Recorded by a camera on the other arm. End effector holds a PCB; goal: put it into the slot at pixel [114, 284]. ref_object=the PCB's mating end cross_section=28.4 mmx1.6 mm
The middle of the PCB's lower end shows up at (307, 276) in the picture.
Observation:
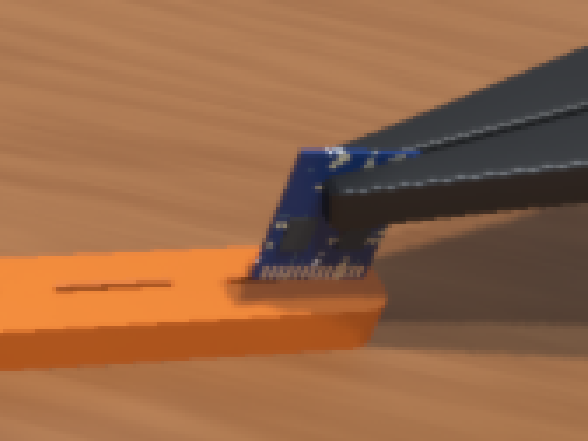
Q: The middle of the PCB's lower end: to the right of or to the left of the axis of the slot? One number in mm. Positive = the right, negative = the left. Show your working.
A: Bottom at (307, 276), slot at (114, 284)
Gap along the axis ≈ 9.9 mm
Pushed straight in, it lands at (296, 307)
Its miss has a component of 181.2 px to the right
Scale that way ≈ 4.28 px/mm
Offset = 181.2 / 4.28 = 42.3 mm
So: 42.3
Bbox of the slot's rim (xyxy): [54, 278, 172, 290]
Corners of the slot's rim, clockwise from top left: (54, 284), (170, 278), (172, 284), (56, 290)
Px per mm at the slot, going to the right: 4.2
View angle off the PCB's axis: 53°
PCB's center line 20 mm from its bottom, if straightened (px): (331, 210)
